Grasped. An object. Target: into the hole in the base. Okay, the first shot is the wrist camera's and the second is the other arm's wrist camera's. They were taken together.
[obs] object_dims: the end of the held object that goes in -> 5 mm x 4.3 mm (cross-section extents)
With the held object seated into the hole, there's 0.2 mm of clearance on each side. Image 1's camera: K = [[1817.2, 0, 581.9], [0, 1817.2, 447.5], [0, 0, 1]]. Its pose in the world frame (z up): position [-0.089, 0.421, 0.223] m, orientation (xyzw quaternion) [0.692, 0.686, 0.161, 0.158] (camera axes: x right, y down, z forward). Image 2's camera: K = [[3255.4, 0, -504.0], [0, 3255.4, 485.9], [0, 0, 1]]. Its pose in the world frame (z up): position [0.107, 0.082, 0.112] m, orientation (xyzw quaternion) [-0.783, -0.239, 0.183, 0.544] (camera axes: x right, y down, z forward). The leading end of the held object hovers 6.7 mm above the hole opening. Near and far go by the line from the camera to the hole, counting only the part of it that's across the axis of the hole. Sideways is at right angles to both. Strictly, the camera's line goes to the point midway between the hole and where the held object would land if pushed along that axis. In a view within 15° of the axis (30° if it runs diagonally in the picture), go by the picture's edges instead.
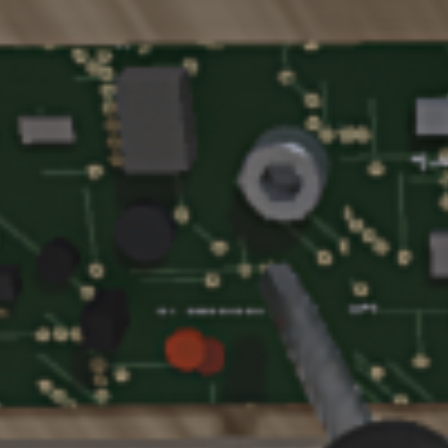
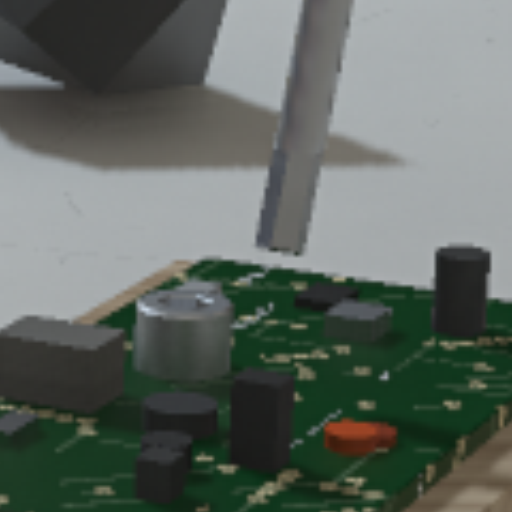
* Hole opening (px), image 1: [280, 183]
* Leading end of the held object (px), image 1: [277, 280]
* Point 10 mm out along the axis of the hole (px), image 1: [268, 209]
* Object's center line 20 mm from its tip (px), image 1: [309, 345]
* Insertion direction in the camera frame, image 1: [-0.01, -0.44, 0.90]
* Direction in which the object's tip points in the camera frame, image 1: [-0.32, -0.43, 0.84]
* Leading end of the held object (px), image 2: [278, 252]
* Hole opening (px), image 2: [185, 301]
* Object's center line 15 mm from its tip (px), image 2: [307, 104]
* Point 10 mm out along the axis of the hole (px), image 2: [189, 207]
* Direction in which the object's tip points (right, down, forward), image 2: [-0.17, 0.98, 0.10]
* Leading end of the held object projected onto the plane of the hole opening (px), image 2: [274, 316]
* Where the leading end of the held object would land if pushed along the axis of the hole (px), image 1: [285, 260]

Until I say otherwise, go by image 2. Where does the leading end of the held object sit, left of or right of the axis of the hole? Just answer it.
Right

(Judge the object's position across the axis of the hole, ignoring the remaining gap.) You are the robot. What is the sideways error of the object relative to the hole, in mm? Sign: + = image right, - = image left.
+9.0 mm

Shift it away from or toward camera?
Away

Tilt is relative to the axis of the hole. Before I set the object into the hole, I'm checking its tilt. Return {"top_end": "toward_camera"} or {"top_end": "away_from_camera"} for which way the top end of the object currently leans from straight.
{"top_end": "away_from_camera"}

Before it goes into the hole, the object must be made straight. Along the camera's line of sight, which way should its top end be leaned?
Toward the camera

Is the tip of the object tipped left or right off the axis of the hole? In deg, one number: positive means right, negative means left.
-8

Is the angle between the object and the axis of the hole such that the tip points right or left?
Left
